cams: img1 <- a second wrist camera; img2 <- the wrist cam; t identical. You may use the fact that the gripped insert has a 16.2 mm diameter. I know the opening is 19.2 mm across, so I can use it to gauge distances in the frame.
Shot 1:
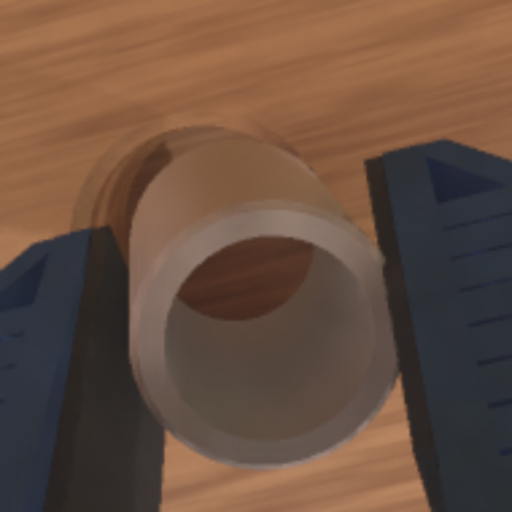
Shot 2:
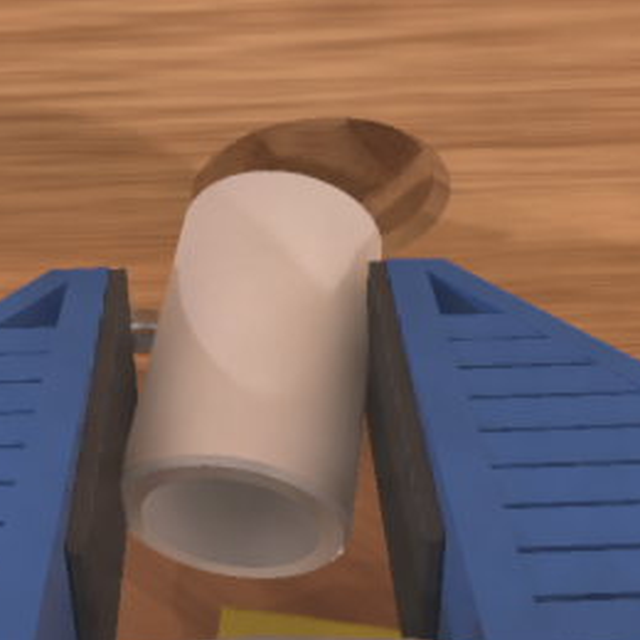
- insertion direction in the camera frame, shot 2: [-0.04, -0.83, 0.55]
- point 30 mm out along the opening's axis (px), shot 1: (118, 316)
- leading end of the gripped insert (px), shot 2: (282, 242)
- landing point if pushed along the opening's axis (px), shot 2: (279, 200)
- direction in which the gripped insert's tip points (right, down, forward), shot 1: [-0.12, -0.15, 0.98]
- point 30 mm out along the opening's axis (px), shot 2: (347, 553)
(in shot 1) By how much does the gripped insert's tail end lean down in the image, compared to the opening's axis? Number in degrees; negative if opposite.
5
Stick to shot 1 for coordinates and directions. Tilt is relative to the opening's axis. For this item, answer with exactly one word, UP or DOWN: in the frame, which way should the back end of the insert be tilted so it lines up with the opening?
UP
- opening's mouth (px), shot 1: (201, 245)
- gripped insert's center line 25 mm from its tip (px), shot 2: (231, 518)
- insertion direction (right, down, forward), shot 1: [0.09, -0.07, 0.99]
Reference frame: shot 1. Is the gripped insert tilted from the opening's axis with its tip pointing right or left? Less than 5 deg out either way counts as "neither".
left
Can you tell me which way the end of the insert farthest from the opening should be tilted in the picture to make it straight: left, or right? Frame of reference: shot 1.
Left
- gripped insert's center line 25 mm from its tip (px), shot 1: (269, 337)
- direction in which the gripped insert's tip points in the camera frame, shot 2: [0.14, -0.75, 0.65]
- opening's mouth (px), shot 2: (320, 200)
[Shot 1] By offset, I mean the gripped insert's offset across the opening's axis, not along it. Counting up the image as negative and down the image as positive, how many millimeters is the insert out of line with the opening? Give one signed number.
-0.7 mm
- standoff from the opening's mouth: 4.1 mm
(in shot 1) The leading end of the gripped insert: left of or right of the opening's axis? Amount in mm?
right, 3.3 mm
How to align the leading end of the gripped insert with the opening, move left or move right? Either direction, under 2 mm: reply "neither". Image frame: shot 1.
left
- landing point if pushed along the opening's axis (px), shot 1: (242, 237)
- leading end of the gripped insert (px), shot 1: (236, 244)
